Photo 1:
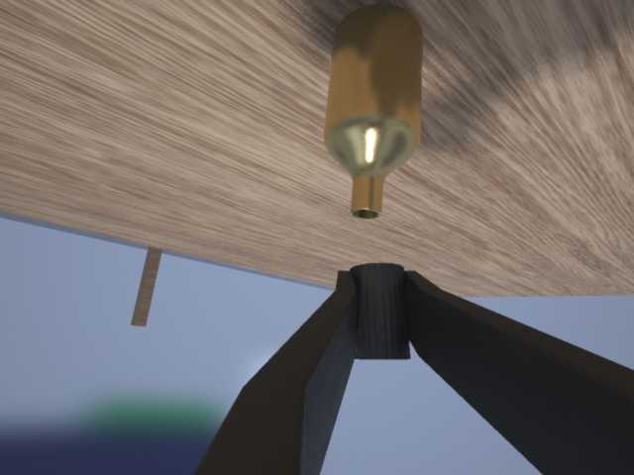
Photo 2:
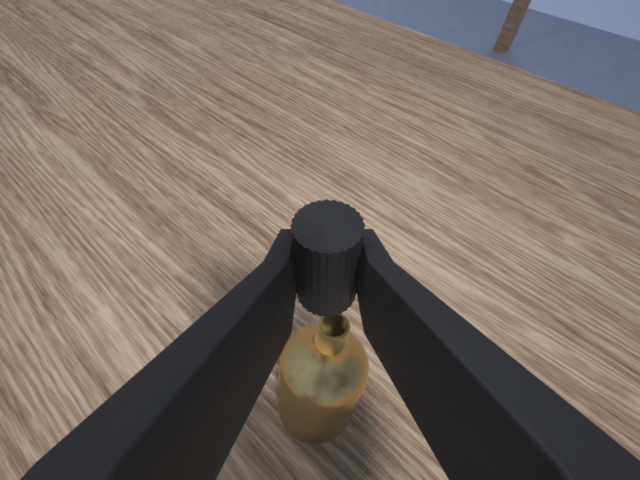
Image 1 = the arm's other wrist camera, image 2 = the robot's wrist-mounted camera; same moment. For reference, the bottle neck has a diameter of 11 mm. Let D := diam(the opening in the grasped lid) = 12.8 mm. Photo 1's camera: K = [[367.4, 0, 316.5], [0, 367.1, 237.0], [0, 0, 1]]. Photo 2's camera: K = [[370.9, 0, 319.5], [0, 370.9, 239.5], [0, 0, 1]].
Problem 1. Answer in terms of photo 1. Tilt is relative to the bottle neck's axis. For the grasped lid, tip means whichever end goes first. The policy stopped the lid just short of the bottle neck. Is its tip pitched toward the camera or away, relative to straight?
Its tip is pitched away from the camera.
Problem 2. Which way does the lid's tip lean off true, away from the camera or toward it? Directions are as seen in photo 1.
Away
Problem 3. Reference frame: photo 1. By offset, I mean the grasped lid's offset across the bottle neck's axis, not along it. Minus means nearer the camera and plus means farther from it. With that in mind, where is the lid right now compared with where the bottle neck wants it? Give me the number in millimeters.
+1 mm
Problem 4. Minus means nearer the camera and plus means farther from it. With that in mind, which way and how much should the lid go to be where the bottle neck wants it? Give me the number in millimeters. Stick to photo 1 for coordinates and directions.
-1 mm
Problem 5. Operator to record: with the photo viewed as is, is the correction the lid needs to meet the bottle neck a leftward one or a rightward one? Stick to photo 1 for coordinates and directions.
Leftward
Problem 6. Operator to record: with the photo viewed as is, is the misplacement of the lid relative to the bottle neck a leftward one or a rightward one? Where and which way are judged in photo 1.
Rightward
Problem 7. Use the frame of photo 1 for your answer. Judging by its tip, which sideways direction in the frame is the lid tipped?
Left
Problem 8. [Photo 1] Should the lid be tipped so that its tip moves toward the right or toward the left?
Its tip should move toward the right.
